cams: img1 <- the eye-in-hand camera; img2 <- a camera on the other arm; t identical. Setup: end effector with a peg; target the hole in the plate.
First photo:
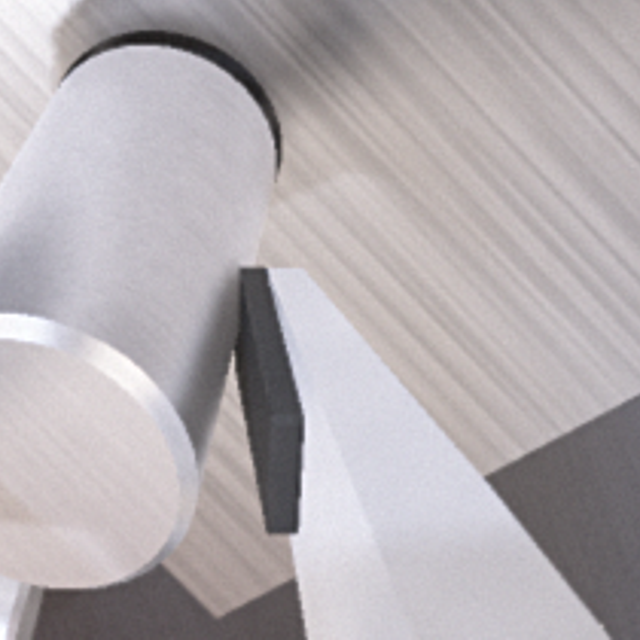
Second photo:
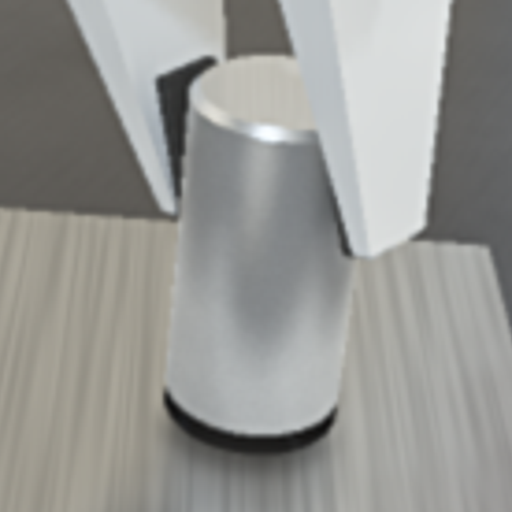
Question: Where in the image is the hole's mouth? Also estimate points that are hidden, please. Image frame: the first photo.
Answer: (164, 137)
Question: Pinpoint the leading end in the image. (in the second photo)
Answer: (251, 389)
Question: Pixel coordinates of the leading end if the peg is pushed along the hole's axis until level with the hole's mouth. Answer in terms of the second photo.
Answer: (249, 402)
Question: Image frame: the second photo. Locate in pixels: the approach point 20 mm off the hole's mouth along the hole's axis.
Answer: (264, 281)
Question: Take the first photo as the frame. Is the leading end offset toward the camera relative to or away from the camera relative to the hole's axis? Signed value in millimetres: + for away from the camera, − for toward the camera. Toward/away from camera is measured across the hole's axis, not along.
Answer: -0.1
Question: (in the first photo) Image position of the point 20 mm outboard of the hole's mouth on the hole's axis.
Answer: (120, 245)
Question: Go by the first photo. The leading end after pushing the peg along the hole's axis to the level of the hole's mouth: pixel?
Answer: (164, 136)
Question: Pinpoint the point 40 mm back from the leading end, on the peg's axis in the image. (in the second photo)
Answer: (280, 136)
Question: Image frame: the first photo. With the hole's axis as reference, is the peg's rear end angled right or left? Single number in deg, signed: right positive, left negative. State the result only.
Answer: -0.3
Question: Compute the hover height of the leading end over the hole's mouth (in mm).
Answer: 2.3 mm
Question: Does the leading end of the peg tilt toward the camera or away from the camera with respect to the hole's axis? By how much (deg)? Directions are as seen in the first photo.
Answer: away, 0.3 degrees
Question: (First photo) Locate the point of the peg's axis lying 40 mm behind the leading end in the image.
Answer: (53, 407)
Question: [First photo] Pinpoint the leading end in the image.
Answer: (159, 147)
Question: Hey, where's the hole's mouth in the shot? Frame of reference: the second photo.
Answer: (250, 402)
